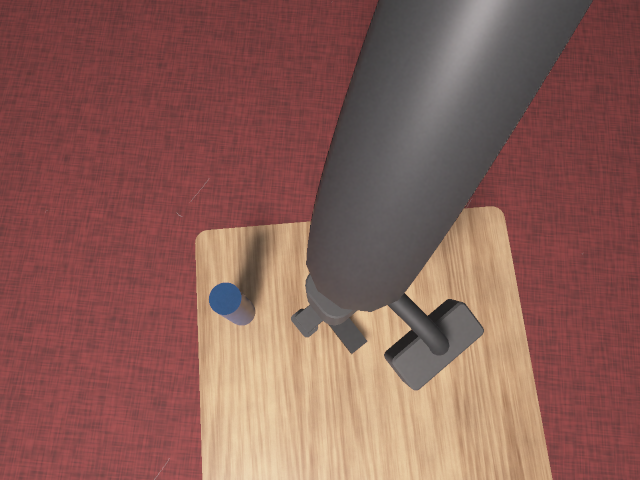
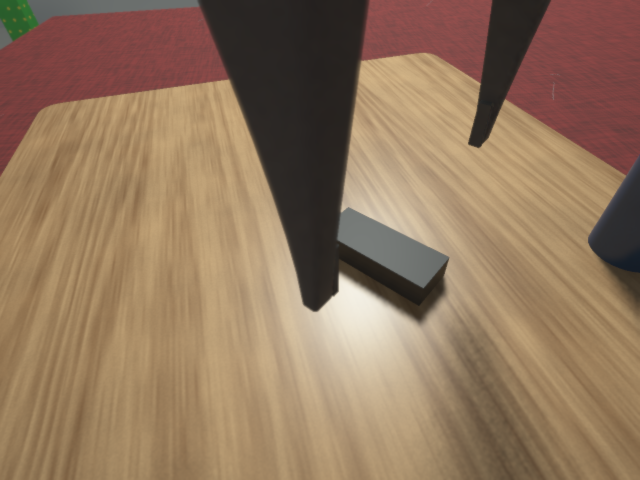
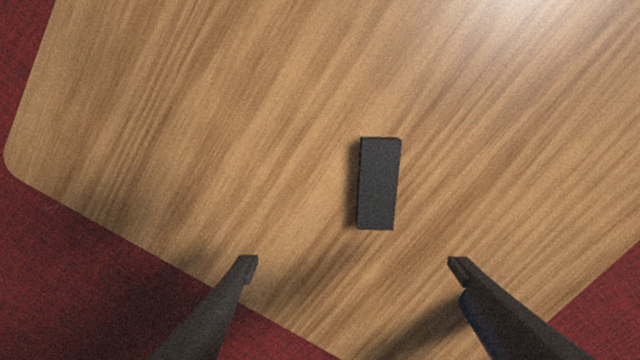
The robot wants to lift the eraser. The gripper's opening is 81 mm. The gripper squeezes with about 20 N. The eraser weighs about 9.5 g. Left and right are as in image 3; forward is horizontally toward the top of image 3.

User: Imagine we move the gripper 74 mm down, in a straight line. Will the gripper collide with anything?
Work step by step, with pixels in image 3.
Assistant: Path of the gripper's tip: (351, 259) to (343, 199)
Height above the table: 52 mm to -22 mm
After 53 mm, a finger hits the table at (416, 208).
Answer: Yes.
